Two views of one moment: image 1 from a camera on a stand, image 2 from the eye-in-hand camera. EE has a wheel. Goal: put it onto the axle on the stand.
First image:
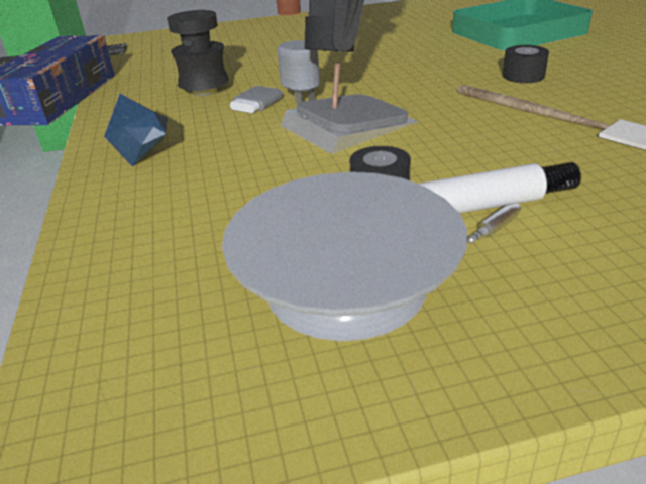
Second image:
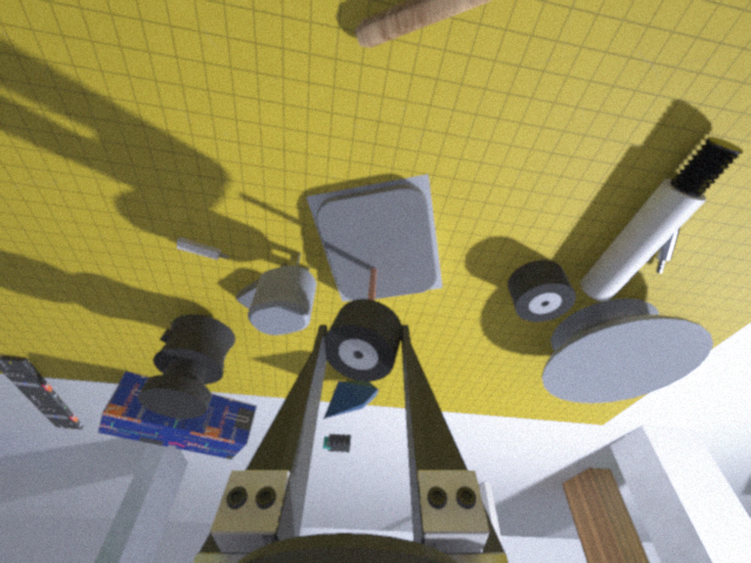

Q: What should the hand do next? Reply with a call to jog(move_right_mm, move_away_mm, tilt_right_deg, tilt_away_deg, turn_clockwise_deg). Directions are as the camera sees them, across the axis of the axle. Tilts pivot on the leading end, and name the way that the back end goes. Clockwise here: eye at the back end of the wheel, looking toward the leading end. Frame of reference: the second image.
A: jog(-0.3, -7.1, 11, 3, 0)
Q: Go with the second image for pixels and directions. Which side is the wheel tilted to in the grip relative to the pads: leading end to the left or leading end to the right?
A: Right
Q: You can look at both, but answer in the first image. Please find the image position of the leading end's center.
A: (329, 51)
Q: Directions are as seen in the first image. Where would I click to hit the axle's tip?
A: (337, 63)
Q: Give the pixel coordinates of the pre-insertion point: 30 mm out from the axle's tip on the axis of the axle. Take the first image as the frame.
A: (340, 19)
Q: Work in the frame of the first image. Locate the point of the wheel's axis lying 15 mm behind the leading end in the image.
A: (330, 28)
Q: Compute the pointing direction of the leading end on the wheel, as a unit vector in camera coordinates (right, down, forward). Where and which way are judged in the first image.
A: [-0.04, 0.95, 0.31]
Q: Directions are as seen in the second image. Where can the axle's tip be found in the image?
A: (370, 305)
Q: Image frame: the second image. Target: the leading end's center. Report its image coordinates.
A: (369, 326)
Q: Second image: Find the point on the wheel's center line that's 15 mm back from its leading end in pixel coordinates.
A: (361, 345)
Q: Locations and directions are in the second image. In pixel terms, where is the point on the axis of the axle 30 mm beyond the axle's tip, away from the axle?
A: (367, 346)
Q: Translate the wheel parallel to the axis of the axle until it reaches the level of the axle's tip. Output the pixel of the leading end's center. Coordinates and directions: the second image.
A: (370, 315)
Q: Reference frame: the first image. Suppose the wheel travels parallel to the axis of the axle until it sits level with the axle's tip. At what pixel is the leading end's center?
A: (328, 63)
